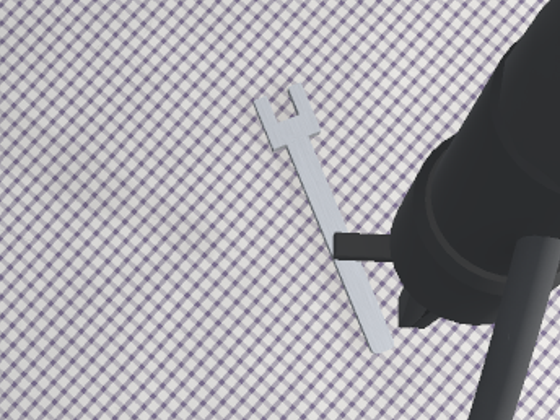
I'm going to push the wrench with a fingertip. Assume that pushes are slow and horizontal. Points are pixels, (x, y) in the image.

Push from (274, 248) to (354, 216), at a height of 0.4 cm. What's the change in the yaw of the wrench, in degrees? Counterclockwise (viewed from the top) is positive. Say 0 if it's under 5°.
22
